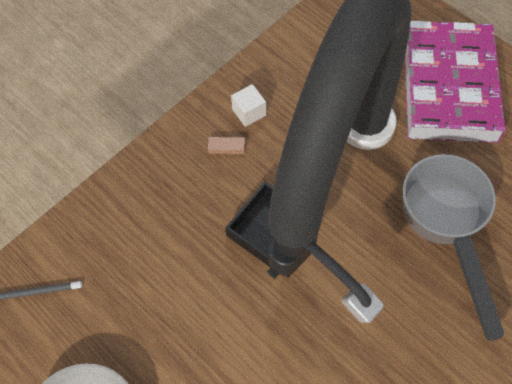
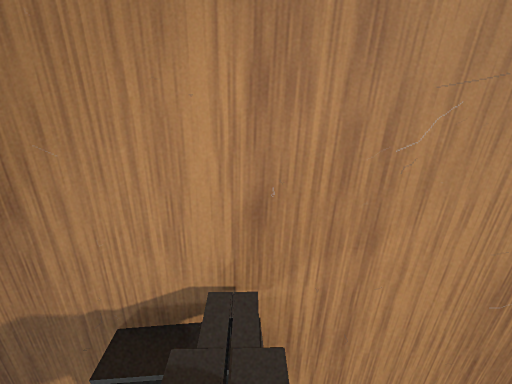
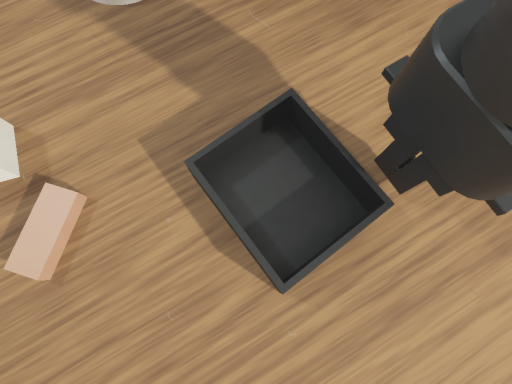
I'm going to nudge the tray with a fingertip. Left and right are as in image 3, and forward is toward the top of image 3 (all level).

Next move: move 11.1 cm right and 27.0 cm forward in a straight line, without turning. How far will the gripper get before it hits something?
About 22.0 cm
